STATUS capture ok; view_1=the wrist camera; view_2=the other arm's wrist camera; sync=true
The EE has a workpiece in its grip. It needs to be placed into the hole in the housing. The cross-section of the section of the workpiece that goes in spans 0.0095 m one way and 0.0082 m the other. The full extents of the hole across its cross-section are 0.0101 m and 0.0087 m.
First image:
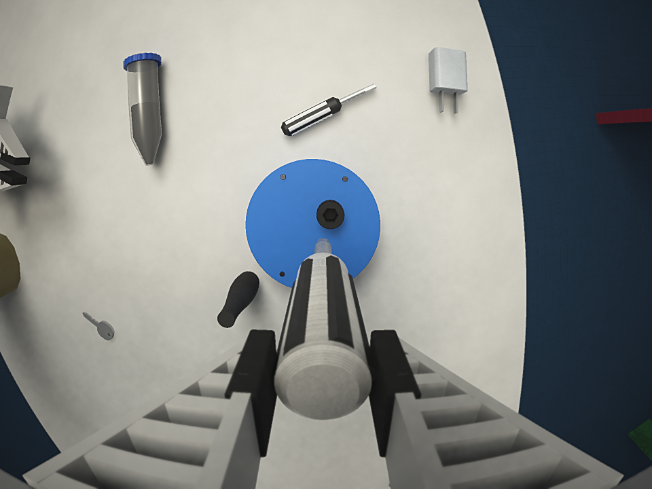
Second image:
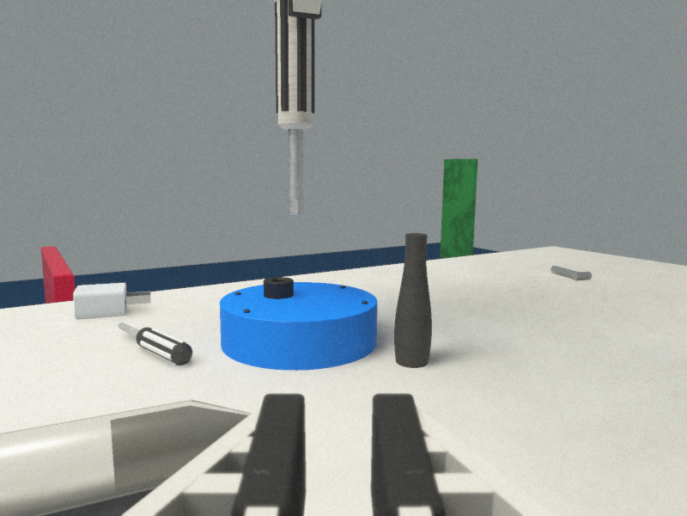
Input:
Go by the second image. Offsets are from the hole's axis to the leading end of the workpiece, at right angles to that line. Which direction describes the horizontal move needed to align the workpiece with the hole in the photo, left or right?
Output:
Left

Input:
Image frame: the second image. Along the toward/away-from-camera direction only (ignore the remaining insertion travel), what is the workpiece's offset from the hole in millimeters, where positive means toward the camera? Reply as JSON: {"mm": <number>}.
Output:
{"mm": 2.5}

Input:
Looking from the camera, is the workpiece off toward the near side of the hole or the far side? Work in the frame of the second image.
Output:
Near side
